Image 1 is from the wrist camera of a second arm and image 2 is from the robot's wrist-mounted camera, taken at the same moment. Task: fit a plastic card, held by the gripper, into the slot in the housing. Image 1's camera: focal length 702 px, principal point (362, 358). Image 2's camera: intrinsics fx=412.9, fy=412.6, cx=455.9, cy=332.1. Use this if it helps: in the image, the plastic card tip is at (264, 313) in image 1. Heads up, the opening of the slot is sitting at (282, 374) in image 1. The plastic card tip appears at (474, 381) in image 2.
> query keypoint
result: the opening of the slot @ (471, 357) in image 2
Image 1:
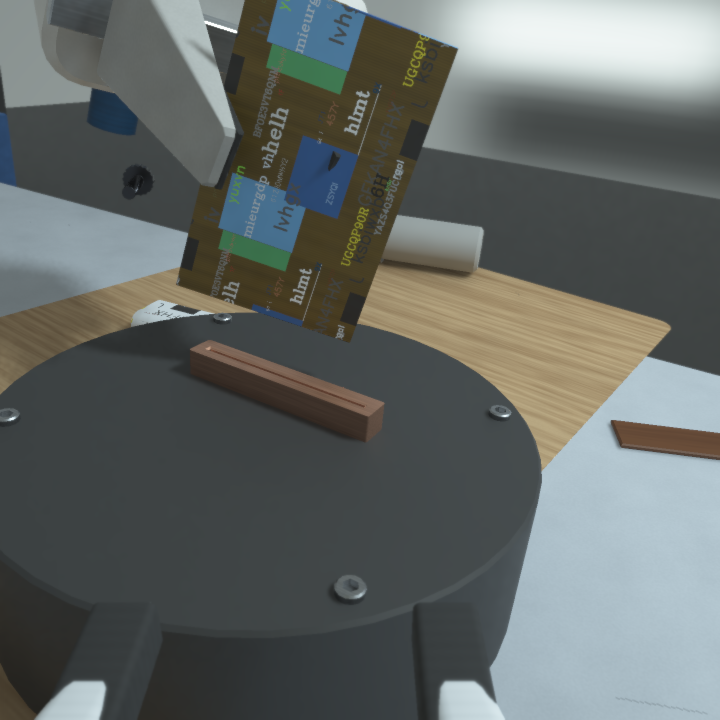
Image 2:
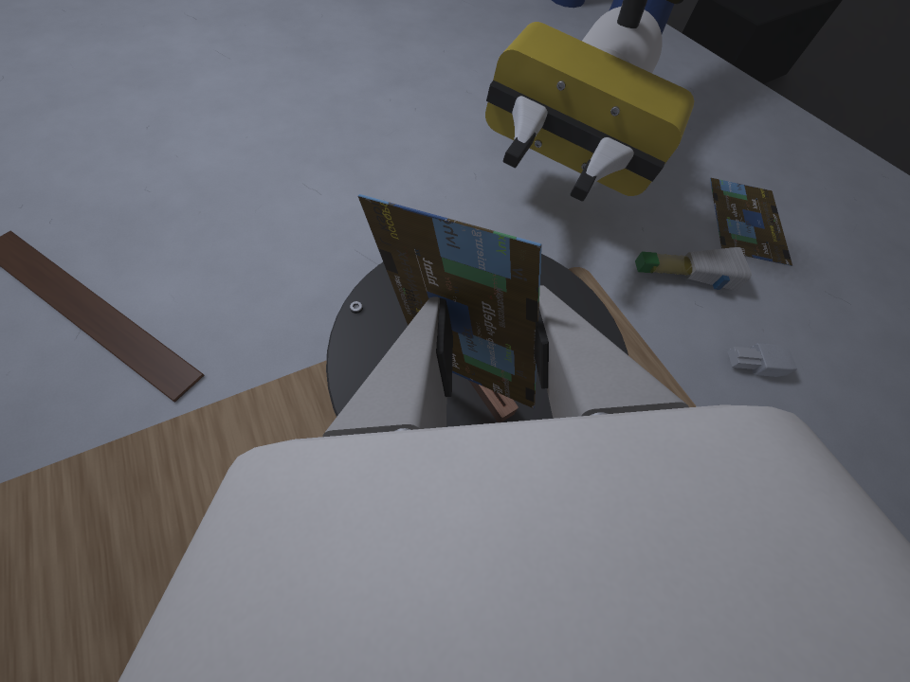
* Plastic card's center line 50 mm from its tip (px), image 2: (459, 306)
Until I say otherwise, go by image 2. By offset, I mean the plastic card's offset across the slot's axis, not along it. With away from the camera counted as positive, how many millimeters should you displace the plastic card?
16.6 mm
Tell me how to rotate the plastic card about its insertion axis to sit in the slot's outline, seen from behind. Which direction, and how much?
Clockwise, 27 degrees
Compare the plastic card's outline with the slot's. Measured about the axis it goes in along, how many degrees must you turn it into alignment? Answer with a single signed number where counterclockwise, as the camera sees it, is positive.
-27 degrees
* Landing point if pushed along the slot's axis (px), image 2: (470, 392)
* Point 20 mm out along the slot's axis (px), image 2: (477, 336)
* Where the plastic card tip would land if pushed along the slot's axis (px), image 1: (263, 349)
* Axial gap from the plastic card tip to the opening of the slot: 11.8 mm
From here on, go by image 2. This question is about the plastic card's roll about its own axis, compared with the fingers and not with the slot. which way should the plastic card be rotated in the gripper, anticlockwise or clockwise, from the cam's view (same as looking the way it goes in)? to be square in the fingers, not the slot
anticlockwise
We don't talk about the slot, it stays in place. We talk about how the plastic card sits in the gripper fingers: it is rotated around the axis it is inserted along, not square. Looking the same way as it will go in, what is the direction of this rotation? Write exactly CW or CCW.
CW
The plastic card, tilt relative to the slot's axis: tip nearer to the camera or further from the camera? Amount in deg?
Nearer, 2°
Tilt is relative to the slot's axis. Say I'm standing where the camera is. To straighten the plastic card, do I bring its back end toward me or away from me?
Toward
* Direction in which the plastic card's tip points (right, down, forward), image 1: [-0.33, 0.85, 0.41]
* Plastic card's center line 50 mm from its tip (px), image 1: (313, 150)
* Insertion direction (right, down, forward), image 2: [-0.09, 0.50, 0.86]
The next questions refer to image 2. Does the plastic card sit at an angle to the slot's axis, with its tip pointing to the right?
Yes
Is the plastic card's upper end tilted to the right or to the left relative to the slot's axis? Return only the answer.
Left
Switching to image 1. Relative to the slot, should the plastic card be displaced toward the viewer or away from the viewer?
Toward the viewer
